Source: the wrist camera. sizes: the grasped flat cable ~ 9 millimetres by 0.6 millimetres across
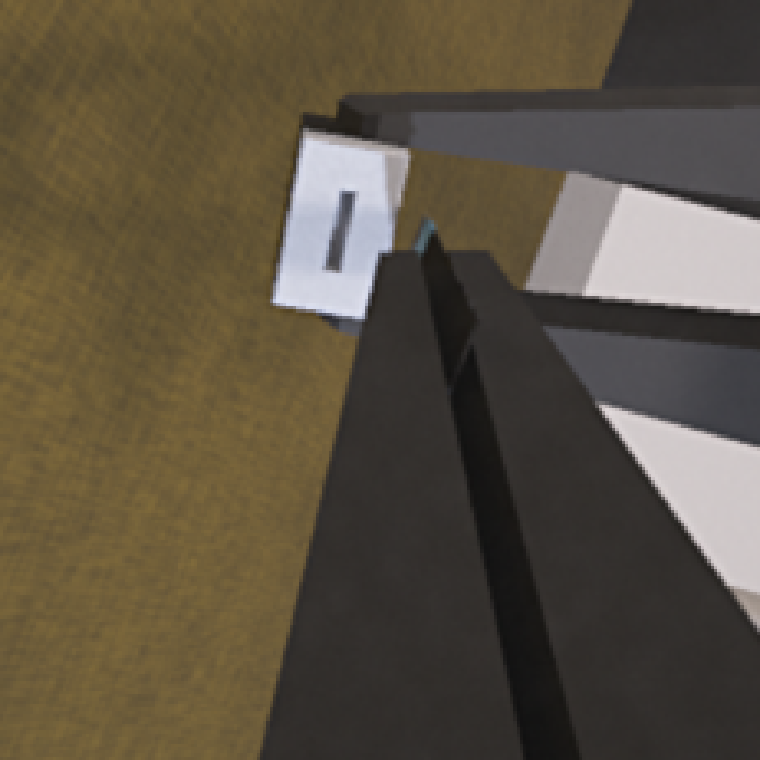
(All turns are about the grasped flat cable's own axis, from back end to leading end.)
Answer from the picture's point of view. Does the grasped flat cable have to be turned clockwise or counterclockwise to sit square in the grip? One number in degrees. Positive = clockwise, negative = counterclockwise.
-21.1

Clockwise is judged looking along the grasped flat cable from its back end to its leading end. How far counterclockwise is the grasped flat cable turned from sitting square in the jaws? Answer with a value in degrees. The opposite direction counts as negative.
-21.1

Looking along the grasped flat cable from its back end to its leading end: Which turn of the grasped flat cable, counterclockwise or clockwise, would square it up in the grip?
Counterclockwise

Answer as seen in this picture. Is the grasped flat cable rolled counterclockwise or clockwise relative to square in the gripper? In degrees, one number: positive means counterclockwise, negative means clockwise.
-21.1
